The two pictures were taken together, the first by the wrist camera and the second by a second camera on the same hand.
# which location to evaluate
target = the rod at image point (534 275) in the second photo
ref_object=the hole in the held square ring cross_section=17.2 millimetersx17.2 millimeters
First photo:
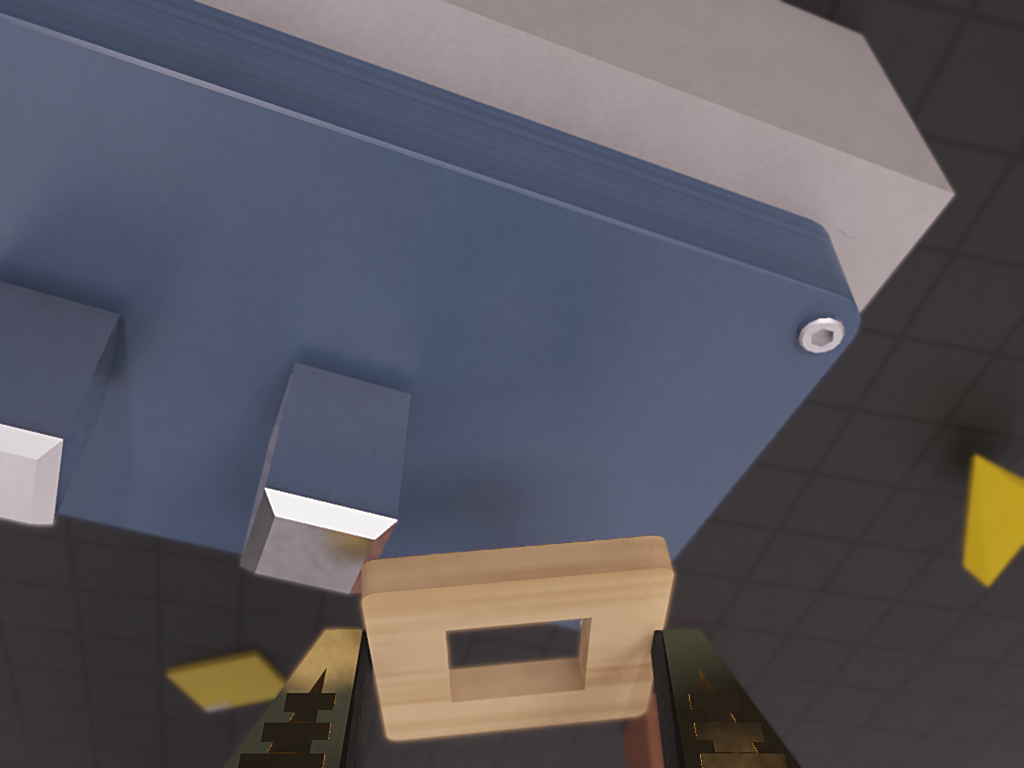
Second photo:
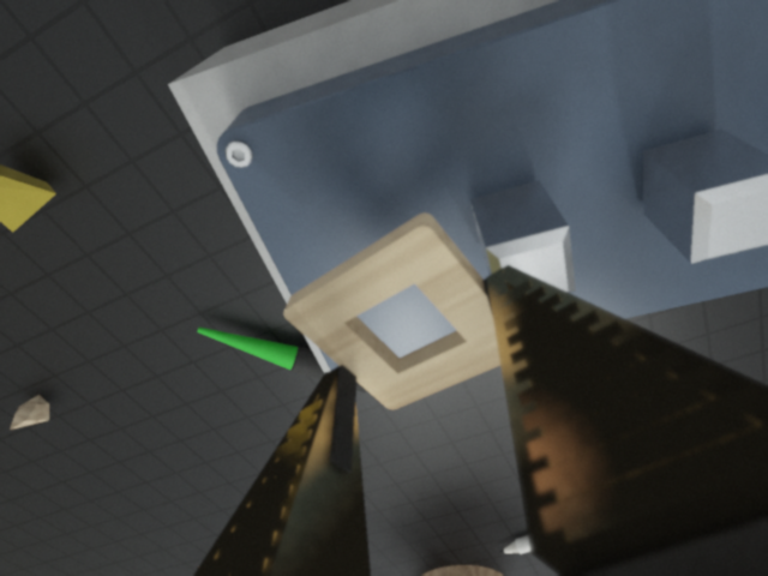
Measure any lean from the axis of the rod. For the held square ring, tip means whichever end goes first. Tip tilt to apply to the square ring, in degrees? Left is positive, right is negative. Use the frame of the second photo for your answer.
+6°
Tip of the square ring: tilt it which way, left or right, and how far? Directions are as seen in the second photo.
6° to the left
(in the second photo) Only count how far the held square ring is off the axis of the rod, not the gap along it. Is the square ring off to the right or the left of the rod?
It's off to the left.
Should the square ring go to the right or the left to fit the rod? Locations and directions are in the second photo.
It should go to the right.
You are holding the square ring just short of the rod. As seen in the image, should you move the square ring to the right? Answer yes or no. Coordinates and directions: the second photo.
Yes
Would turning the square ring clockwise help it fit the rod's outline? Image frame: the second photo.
Yes.
